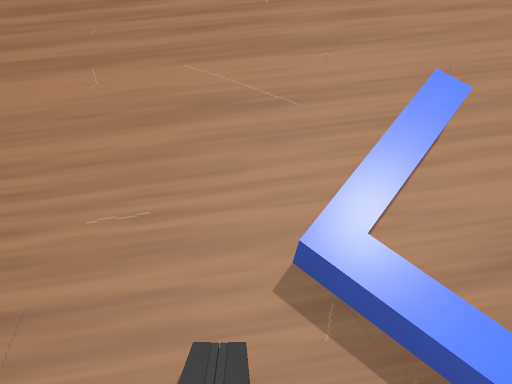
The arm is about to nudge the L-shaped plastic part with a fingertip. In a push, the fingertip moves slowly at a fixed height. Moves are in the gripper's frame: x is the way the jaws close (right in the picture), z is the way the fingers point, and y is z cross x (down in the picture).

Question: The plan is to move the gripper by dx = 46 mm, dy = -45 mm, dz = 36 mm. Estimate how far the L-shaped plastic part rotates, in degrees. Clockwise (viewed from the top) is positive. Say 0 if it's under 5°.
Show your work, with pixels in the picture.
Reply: The push goes from [219, 368] to [343, 207].
In the picture, it goes mostly up.
The center of mass is at [396, 220].
The push's line passes left of the center of mass.
Pushing up, left of the center of mass, turns it clockwise.
Answer: 25
